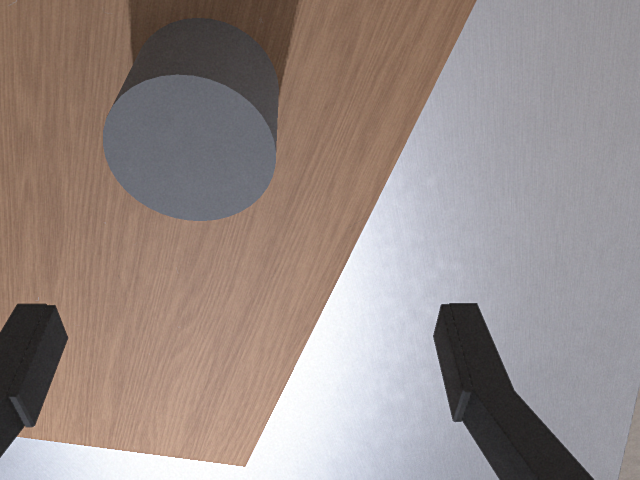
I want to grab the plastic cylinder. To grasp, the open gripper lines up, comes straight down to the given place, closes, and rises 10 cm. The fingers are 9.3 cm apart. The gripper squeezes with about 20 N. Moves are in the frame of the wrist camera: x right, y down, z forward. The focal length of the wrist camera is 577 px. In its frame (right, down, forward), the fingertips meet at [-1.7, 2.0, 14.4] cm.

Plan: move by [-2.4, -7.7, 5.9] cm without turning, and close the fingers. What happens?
It's held firmly, and lifts cleanly.
